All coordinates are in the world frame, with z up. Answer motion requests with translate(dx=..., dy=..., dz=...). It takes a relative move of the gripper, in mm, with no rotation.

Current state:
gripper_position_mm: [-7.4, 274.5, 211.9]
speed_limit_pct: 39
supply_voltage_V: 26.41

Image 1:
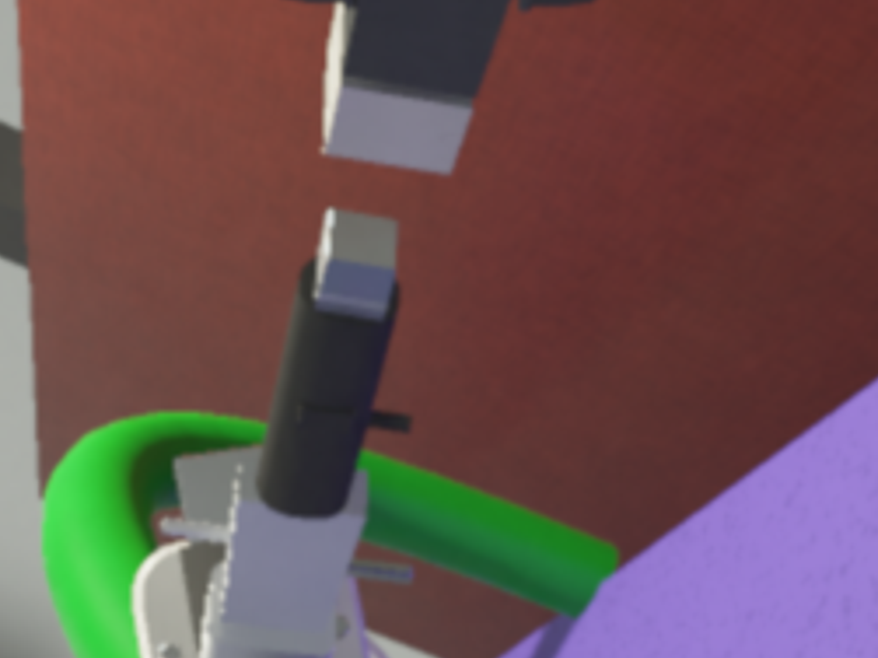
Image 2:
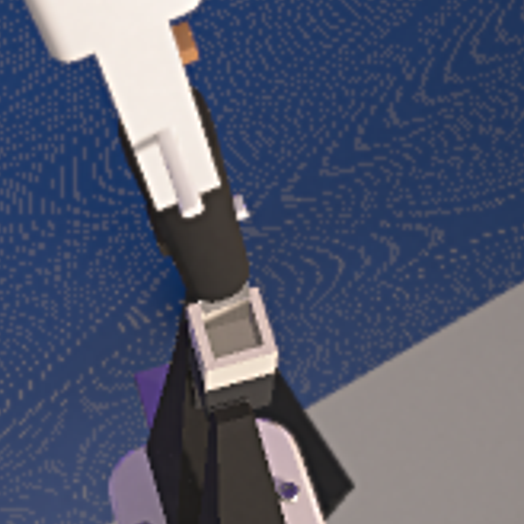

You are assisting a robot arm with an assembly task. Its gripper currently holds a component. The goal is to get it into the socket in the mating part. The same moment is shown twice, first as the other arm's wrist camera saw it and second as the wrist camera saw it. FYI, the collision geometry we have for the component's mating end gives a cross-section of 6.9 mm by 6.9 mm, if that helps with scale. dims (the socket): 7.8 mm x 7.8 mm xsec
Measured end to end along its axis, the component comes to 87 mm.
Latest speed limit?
39%
